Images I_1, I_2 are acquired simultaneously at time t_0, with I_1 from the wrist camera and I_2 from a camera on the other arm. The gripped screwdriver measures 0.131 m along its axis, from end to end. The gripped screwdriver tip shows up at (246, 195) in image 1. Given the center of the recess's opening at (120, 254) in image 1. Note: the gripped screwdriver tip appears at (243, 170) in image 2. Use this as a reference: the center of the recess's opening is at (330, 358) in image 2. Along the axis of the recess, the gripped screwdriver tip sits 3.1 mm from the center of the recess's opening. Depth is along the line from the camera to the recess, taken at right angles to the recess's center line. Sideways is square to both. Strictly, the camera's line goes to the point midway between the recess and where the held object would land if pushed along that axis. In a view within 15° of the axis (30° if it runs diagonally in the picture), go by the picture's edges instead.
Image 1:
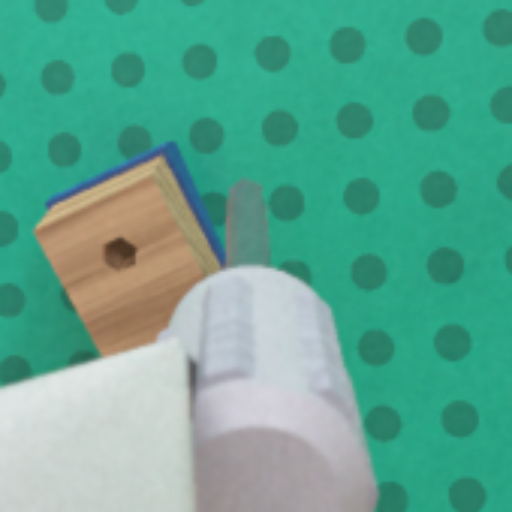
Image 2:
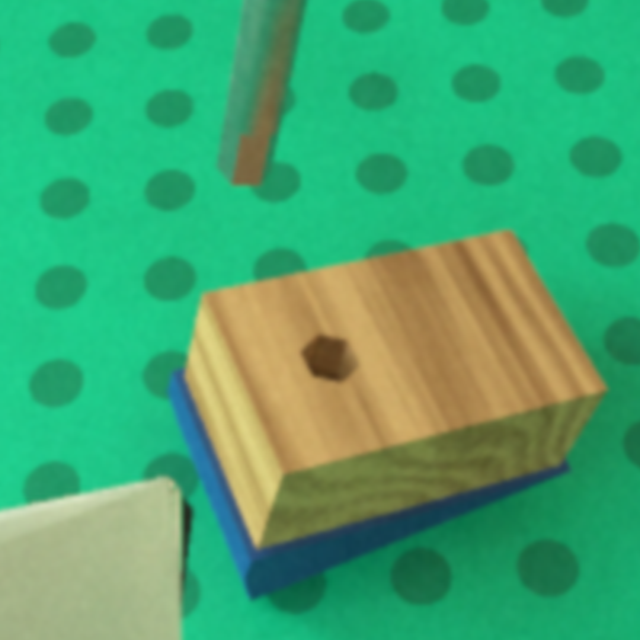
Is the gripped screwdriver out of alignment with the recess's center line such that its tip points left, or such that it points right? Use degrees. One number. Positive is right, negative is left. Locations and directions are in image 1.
-3
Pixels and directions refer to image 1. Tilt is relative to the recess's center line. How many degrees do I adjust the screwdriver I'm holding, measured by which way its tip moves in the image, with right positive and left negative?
3°
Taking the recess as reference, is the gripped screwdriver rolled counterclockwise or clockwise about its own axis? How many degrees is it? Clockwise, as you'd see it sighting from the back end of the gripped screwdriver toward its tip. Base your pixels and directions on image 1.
Counterclockwise, 13°
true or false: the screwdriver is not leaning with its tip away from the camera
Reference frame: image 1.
false
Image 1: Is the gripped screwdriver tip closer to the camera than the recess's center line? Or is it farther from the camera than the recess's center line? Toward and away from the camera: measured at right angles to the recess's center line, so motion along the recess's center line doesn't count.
Closer
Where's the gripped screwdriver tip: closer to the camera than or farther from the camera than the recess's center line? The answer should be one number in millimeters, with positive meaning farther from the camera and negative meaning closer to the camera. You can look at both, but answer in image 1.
-23.0
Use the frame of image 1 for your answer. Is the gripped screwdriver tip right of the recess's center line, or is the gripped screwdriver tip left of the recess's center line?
Right
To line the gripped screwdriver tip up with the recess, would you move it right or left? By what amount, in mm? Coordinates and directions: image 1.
Left, 20.7 mm
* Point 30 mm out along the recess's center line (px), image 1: (95, 303)
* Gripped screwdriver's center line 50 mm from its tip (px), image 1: (248, 266)
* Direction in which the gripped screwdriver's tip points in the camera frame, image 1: [-0.01, -0.22, 0.97]
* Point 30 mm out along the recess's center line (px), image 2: (383, 207)
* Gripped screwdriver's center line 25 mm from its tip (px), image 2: (270, 28)
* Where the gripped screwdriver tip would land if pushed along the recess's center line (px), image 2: (240, 185)
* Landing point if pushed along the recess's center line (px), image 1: (246, 191)
